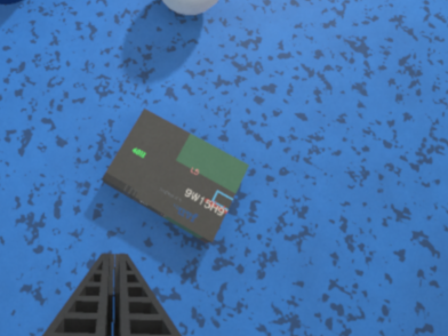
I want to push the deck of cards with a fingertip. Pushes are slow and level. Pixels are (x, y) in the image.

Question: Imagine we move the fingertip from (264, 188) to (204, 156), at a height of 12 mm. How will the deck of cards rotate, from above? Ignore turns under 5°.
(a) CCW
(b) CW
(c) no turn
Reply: a
